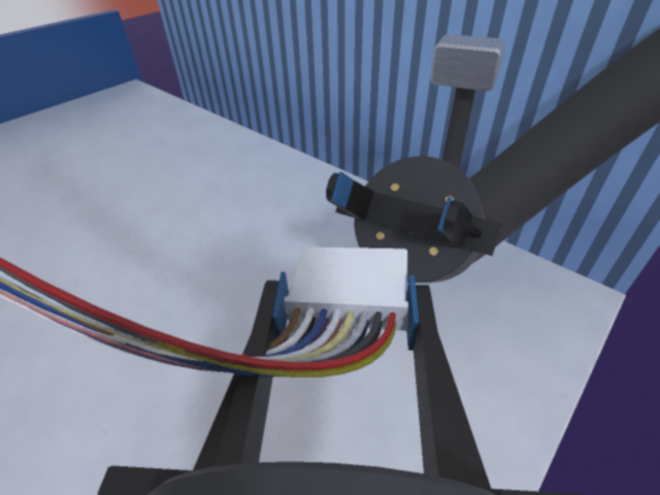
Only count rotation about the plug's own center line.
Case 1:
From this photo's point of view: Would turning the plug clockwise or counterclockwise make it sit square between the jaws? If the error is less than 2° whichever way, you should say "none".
clockwise
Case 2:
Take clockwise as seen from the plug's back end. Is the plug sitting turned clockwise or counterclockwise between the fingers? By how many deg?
counterclockwise, 5°
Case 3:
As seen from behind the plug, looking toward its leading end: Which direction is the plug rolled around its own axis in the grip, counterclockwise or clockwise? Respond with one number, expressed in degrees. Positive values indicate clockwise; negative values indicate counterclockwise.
-5
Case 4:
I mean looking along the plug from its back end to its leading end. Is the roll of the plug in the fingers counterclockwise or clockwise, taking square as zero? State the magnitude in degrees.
counterclockwise, 5°
